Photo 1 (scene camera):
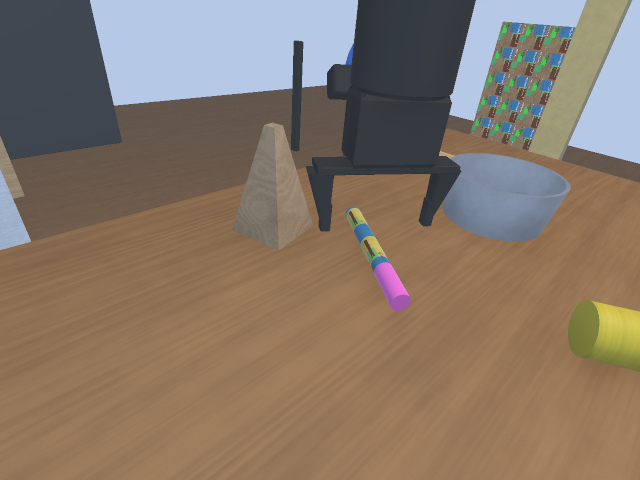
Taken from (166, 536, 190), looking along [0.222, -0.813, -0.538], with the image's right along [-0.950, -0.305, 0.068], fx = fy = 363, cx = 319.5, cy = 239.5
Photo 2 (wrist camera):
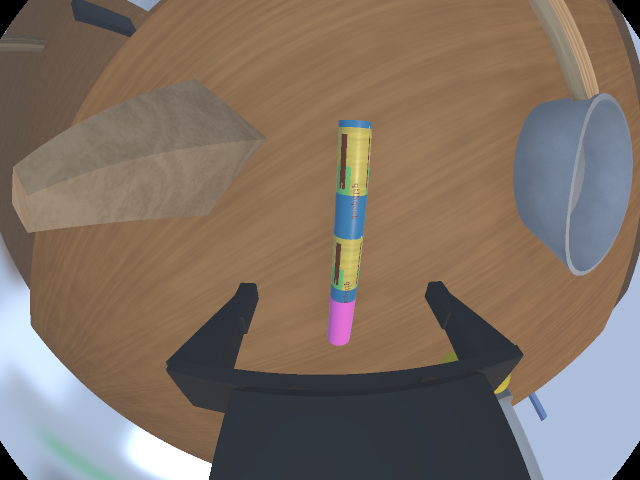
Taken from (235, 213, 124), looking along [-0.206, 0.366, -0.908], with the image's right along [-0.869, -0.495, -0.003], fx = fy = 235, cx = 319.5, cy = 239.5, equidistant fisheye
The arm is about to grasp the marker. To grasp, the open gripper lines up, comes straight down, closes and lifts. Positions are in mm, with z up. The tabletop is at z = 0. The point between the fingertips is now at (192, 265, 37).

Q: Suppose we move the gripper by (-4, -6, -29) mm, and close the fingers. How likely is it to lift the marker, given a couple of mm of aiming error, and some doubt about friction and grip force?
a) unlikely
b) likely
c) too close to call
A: c
